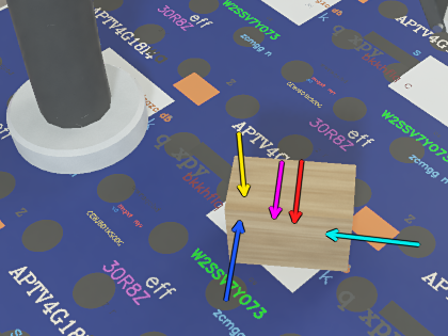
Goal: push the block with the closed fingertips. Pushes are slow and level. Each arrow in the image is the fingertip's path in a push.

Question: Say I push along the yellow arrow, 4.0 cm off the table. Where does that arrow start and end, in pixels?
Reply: From (238, 133) to (244, 194)

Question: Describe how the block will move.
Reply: It slides, and turns counterclockwise by about 30° (seen from above).
